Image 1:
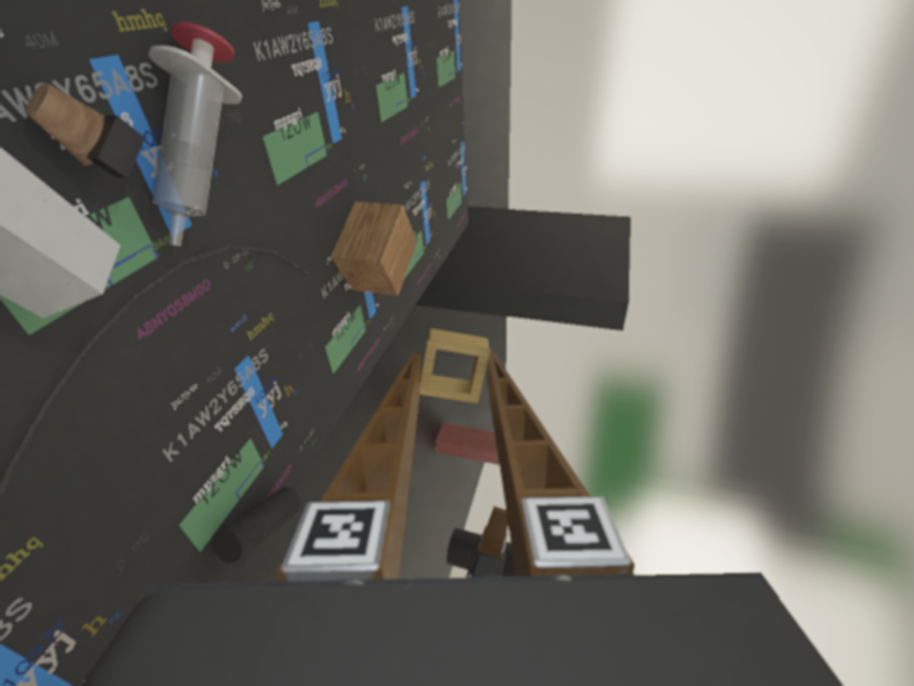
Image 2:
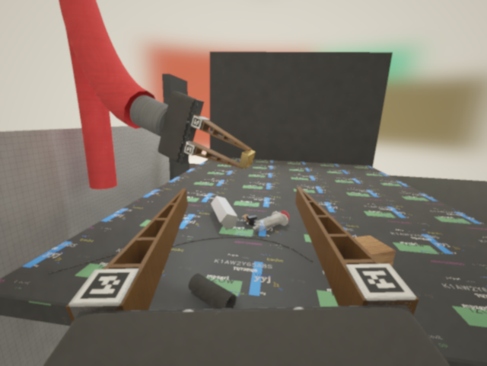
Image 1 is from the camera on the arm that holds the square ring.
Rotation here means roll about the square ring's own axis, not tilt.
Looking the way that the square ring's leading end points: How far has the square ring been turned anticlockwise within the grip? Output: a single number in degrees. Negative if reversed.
-11.2
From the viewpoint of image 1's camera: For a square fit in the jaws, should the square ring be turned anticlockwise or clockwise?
anticlockwise
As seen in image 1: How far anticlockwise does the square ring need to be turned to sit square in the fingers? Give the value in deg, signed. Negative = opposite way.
11.2
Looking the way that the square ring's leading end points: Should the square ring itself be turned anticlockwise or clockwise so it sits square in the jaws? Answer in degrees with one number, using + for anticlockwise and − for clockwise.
11.2
